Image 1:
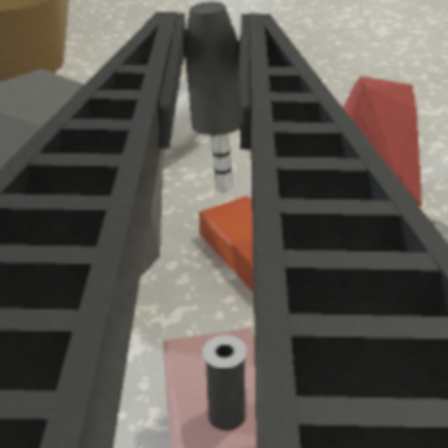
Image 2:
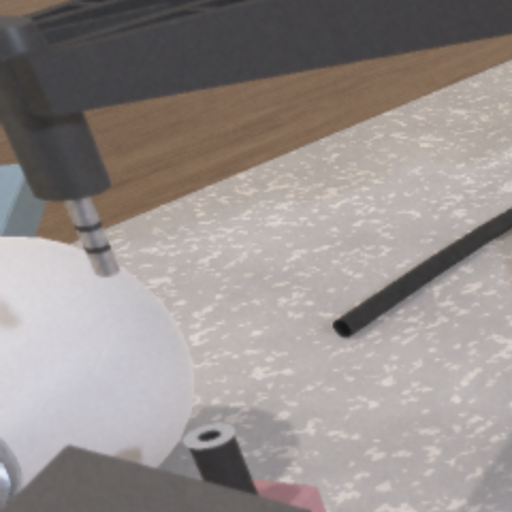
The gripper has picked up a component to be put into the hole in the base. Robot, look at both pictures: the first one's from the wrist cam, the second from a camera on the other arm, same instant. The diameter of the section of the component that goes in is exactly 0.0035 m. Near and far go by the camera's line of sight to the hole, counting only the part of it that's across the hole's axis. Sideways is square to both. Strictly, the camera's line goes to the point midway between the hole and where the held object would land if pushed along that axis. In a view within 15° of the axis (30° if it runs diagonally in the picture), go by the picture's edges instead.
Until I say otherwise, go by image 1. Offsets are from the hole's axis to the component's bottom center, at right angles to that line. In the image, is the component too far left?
No

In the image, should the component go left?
Yes

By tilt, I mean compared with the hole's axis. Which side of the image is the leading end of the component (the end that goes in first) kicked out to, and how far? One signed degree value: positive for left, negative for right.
-3°

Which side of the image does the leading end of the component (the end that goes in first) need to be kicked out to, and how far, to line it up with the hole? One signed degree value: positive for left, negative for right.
3°

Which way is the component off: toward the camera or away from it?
Away from the camera, 4.5 mm.

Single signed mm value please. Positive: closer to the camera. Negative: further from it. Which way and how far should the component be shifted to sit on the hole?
4.5

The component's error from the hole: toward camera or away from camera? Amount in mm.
Away from camera, 4.5 mm.
